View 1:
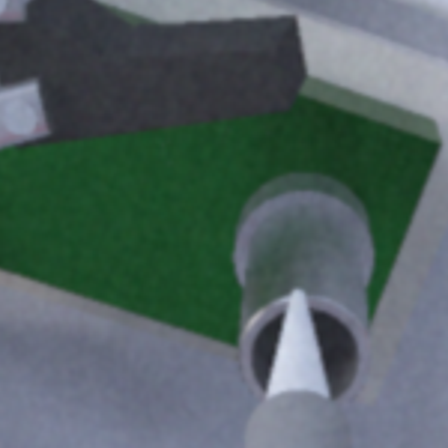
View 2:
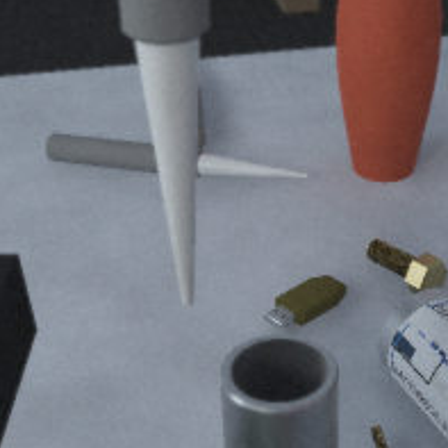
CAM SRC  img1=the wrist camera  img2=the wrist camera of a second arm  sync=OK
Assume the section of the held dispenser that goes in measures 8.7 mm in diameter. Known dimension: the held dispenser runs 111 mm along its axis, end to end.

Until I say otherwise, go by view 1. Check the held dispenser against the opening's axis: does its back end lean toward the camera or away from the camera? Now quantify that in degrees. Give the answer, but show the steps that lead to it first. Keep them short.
Tip at x=298, y=296
30 mm back along its center line: x=298, y=383
If it were straight, that would be at x=298, y=383
The difference has a component of 0.6 px away from the camera
At about 7.79 px/mm, that's 0.6 / 7.79 = 0.1 mm
Its back end leans asin(0.1 / 30) = 0° that way
=> 0°
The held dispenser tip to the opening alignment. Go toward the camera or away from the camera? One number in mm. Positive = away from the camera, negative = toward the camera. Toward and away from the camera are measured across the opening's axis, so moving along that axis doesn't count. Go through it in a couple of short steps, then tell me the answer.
View 1: tip at x=298, y=296, opening at x=304, y=359
View 2: tip at x=188, y=301, opening at x=279, y=369
Let g be the gap along the axis, d the offset away from view 1's camera, and s the offset to the right in view 1
s ≈ -0.9 mm
In view 1 it looks -8.5 mm out along the axis: 0.38 g + 0.93 d = -8.5
In view 2 it looks 10.8 mm out along the axis: 0.77 g - 0.14 d + 0.63 s = 10.8
Solving: g = 12.2 mm, d = -14.1 mm
=> 14.1
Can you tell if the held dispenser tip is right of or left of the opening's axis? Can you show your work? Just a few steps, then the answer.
Tip at x=298, y=296, opening at x=304, y=359
Gap along the axis ≈ 12.3 mm
Pushed straight in, it lands at x=298, y=266
Its miss has a component of 6.4 px left
Scale that way ≈ 7.01 px/mm
Offset = 6.4 / 7.01 = 0.9 mm
=> left
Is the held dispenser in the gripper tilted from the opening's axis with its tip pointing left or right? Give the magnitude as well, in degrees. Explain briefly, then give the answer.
Tip at x=298, y=296
30 mm back along its center line: x=298, y=383
If it were straight, that would be at x=298, y=383
The difference has a component of 0.2 px right
At about 8.46 px/mm, that's 0.2 / 8.46 = 0.0 mm
Its back end leans asin(0.0 / 30) = 0° that way
=> 0°
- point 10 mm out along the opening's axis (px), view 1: x=305, y=386
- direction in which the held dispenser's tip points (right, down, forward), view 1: [0.00, -0.41, 0.91]
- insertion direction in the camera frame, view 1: [0.00, -0.41, 0.91]
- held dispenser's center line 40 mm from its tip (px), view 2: x=169, y=62
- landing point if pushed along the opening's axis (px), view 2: x=193, y=363
